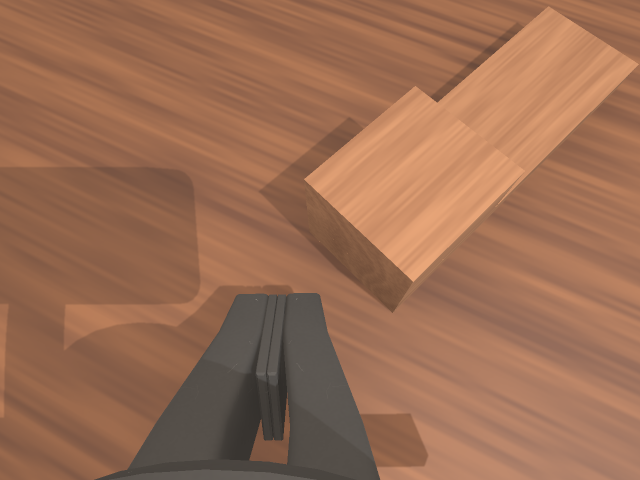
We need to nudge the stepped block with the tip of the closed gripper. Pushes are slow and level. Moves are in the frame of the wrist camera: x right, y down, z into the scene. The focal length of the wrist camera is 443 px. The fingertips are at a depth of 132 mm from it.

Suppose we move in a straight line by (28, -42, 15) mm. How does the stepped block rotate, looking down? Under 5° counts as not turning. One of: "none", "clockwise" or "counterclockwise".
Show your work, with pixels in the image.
The push goes from (280, 325) to (368, 191).
In the image, it goes mostly up.
The center of mass is at (454, 162).
The push's line passes left of the center of mass.
Pushing up, left of the center of mass, turns it clockwise.
Answer: clockwise
